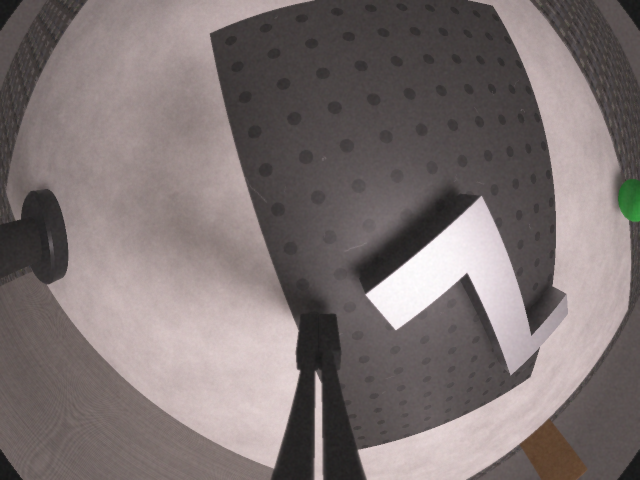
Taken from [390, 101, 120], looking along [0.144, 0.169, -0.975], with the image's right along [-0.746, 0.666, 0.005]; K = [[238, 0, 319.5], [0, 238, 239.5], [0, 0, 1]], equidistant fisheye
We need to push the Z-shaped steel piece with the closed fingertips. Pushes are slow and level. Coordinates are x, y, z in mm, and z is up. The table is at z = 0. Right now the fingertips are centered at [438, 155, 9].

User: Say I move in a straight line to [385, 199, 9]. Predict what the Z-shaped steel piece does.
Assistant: It slides along with almost no turn.

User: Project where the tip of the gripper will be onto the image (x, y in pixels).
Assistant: [436, 312]

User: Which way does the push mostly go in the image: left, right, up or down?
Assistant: right
